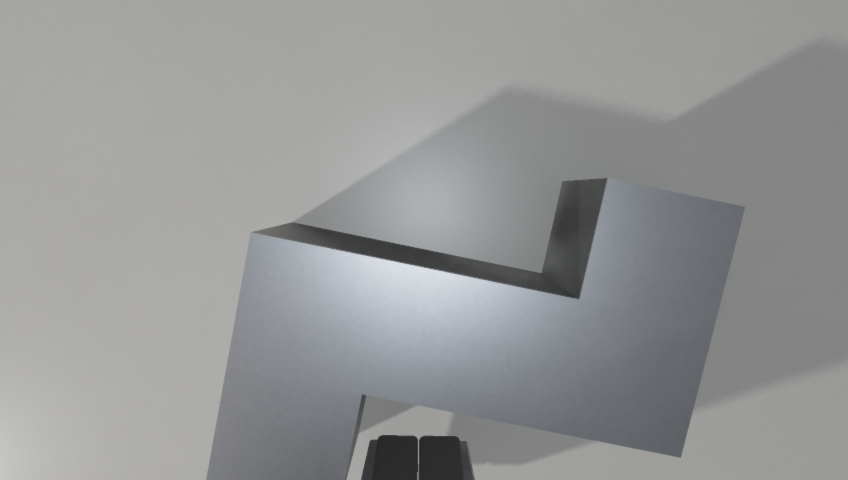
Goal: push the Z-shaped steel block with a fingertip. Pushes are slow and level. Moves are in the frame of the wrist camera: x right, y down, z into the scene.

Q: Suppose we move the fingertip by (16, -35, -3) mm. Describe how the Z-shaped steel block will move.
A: It slides, and turns counterclockwise by about 10° (seen from above).
